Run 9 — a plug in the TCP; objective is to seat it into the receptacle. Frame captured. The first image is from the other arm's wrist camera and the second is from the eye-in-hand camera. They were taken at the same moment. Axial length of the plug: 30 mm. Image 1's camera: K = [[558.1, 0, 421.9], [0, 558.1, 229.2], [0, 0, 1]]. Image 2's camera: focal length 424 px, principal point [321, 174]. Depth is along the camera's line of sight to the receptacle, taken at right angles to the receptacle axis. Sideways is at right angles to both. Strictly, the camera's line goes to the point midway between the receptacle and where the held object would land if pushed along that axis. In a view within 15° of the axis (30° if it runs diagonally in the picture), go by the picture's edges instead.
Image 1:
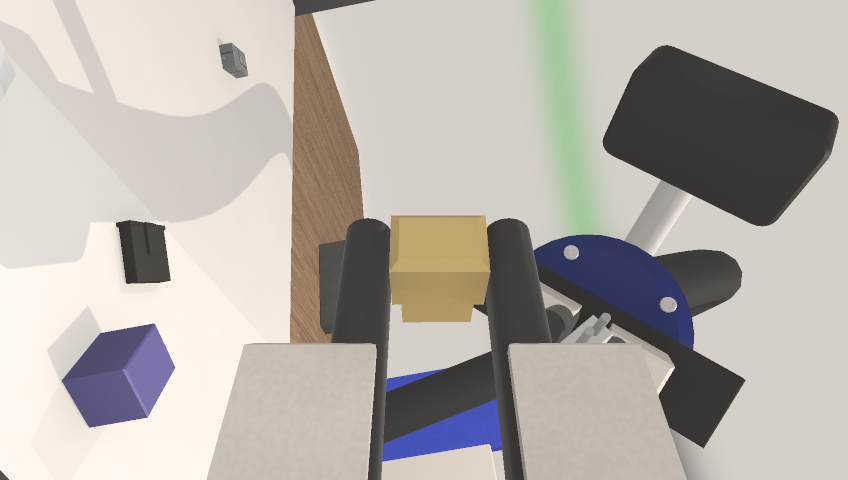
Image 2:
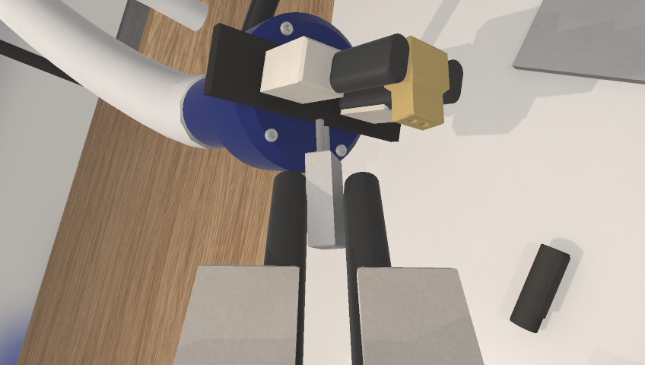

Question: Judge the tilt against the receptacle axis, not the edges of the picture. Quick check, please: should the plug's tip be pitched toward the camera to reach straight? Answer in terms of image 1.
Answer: No
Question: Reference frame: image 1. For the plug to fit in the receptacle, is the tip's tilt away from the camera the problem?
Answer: No
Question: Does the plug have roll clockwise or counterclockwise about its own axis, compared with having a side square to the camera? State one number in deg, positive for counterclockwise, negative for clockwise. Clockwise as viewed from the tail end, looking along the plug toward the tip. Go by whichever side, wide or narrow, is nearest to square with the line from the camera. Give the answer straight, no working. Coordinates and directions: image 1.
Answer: 10
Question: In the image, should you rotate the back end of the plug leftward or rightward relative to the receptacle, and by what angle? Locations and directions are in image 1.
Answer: Rightward, 2°
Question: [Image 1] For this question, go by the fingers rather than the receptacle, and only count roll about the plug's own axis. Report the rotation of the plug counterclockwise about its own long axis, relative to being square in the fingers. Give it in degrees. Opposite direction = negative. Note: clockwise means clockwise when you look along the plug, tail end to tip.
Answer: 17
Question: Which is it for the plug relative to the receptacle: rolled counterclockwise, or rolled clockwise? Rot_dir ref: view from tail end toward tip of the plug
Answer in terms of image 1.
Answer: Clockwise
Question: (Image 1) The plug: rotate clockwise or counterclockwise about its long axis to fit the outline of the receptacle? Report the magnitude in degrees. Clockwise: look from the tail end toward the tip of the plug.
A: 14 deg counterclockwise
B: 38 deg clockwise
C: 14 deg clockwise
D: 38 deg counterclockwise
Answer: D
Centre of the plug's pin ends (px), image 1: [598, 323]
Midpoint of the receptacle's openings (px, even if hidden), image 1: [436, 304]
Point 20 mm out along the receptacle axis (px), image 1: [434, 343]
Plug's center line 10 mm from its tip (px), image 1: [584, 340]
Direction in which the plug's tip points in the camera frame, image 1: [0.03, -0.52, -0.85]
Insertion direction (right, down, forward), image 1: [0.00, -0.56, -0.83]
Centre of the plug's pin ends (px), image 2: [322, 124]
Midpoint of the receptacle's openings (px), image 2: [418, 123]
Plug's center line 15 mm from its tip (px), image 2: [325, 184]
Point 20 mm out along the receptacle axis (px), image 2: [421, 190]
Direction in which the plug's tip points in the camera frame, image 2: [-0.04, -0.97, 0.24]
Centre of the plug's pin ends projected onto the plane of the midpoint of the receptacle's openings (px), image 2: [322, 95]
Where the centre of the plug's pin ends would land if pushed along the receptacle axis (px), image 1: [607, 308]
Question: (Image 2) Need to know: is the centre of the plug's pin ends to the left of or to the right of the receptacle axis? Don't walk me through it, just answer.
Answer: Left
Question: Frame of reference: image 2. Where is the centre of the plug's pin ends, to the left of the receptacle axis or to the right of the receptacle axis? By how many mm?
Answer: 25 mm left
